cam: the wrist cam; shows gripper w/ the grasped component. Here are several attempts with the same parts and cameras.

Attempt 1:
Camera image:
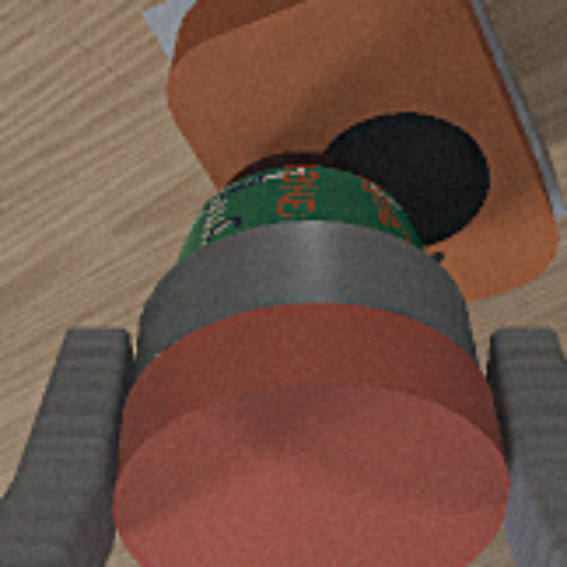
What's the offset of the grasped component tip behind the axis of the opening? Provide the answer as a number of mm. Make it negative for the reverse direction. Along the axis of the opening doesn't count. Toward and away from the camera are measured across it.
3.5

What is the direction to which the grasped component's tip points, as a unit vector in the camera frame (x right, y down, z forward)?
[-0.04, -0.58, 0.82]

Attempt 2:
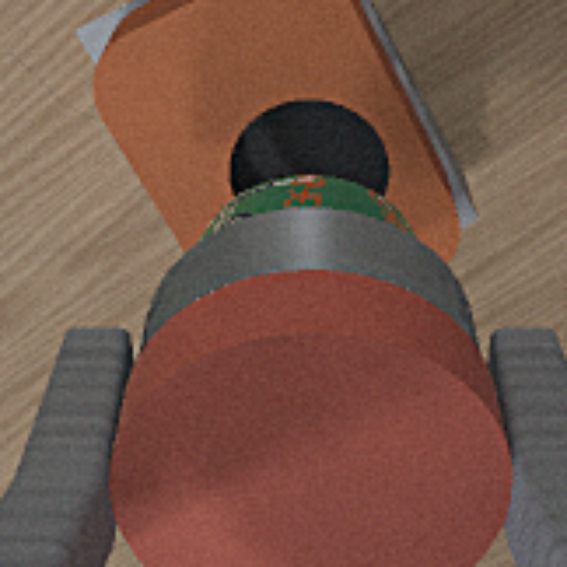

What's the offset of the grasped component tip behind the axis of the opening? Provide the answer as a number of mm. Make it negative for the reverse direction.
3.7

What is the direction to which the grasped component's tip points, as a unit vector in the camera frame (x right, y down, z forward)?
[-0.01, -0.43, 0.90]

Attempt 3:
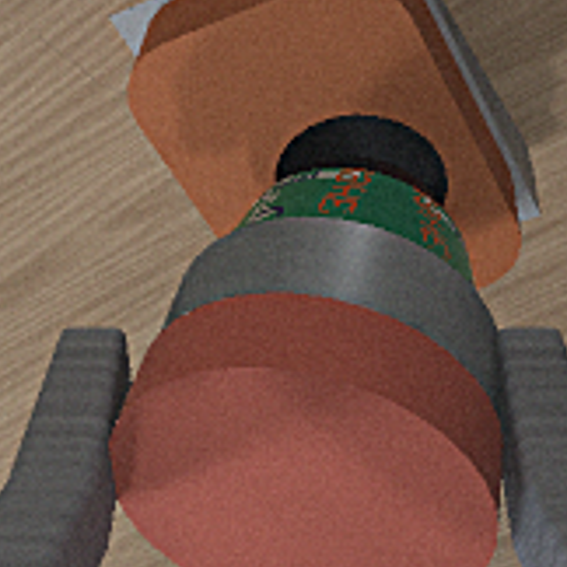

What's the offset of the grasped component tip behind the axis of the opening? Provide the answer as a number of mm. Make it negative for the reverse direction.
3.0

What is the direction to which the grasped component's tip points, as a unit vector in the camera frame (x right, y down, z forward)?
[0.19, -0.54, 0.82]

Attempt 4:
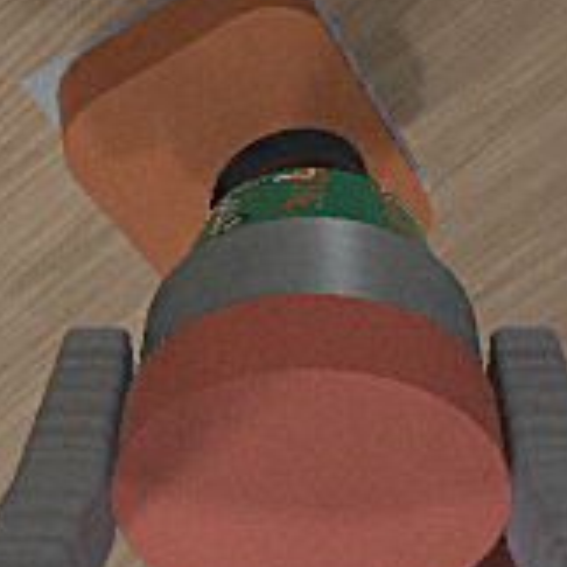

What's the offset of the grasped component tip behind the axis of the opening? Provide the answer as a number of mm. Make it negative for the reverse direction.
-5.9

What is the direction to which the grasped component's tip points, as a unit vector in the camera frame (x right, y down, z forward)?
[0.00, -0.54, 0.84]

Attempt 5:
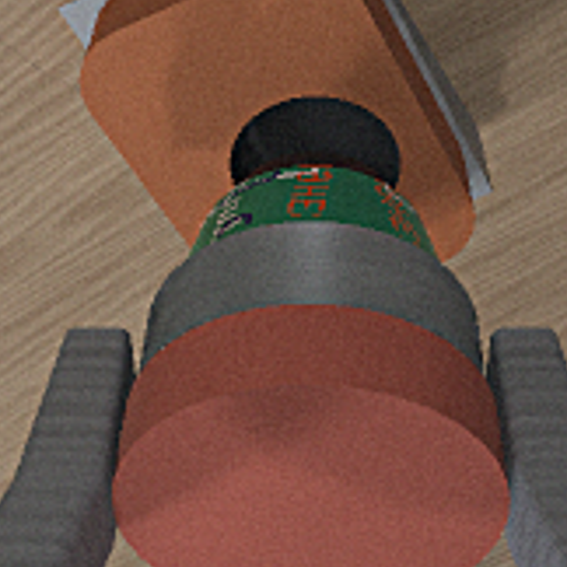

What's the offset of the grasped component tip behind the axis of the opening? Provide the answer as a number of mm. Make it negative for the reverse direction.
3.4

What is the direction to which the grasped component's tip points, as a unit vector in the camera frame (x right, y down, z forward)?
[0.01, -0.58, 0.81]
